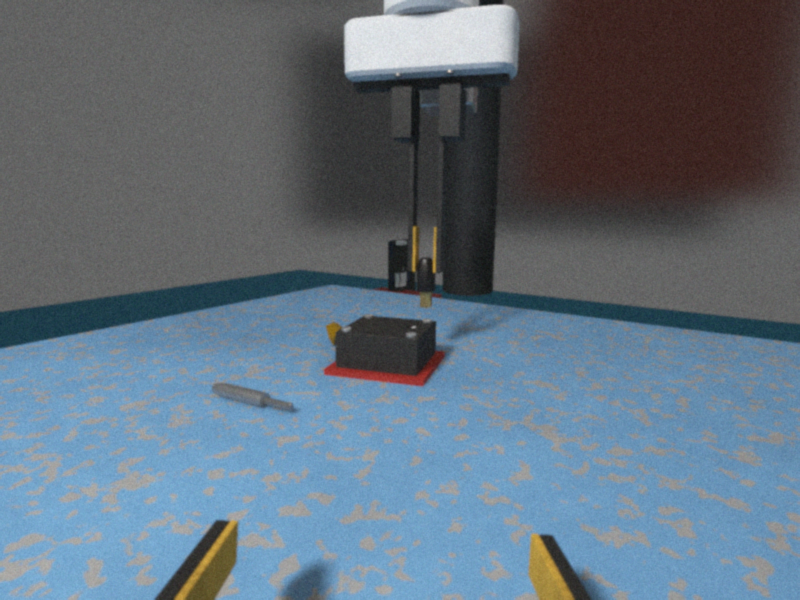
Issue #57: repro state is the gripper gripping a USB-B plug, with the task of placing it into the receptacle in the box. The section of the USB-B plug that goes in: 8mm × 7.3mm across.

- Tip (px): [426, 306]
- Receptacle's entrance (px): [413, 326]
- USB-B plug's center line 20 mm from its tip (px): [426, 279]
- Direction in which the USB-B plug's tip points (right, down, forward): [0.02, 0.97, 0.25]
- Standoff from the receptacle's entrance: 7.7 mm
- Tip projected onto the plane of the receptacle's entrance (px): [426, 316]
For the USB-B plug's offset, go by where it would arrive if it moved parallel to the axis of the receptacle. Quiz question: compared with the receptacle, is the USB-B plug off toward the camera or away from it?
Away from it
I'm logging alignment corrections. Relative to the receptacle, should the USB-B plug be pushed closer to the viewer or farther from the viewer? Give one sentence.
It should be pushed closer to the viewer.
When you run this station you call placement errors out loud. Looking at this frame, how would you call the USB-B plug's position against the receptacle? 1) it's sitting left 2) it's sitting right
2
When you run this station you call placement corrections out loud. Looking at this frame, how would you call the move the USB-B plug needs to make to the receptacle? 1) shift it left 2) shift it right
1
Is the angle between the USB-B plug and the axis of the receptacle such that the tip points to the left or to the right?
Right
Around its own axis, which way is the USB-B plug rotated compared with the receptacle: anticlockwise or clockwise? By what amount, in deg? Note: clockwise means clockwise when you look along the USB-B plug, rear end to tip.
Hard to tell from this view: somewhere between 22 degrees clockwise and 21 degrees anticlockwise. A closer look or another angle would help.
